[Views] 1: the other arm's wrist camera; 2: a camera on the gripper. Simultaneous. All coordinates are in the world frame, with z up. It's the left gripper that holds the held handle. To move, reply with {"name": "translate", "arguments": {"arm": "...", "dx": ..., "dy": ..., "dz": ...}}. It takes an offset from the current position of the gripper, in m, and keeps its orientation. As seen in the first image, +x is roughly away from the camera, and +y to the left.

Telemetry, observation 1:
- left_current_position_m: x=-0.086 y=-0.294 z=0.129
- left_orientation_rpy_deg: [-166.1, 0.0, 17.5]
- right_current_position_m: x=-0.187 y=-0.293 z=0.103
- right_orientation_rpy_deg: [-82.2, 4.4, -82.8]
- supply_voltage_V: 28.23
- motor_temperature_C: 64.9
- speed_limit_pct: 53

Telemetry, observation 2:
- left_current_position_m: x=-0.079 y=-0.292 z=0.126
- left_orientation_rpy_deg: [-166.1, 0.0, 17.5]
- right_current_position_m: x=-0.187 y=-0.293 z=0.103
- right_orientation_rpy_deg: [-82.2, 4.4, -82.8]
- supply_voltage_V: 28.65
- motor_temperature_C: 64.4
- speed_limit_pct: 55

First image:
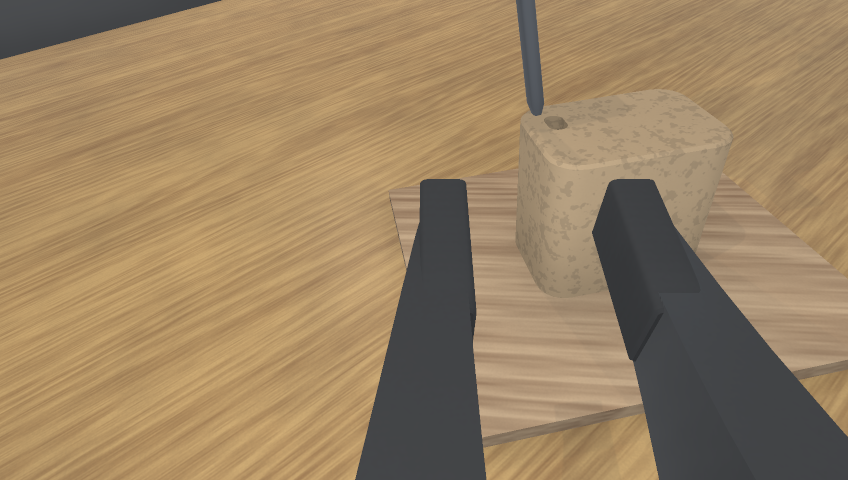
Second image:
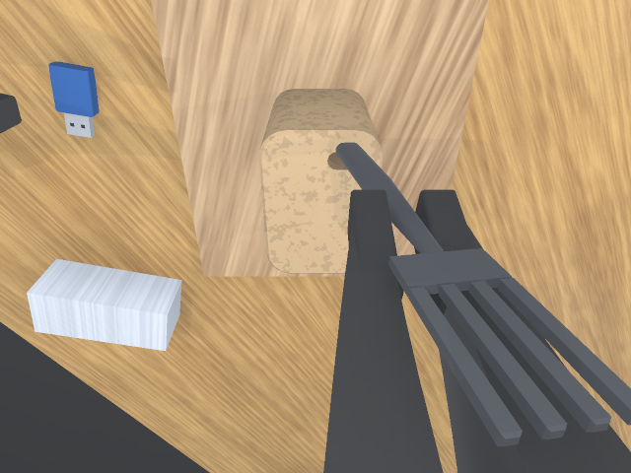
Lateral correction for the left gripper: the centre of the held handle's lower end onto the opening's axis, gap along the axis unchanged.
{"name": "translate", "arguments": {"arm": "left", "dx": 0.002, "dy": -0.007, "dz": 0.000}}

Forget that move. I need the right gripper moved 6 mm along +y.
{"name": "translate", "arguments": {"arm": "right", "dx": 0.000, "dy": 0.006, "dz": 0.000}}

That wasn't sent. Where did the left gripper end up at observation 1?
x=-0.086 y=-0.294 z=0.129
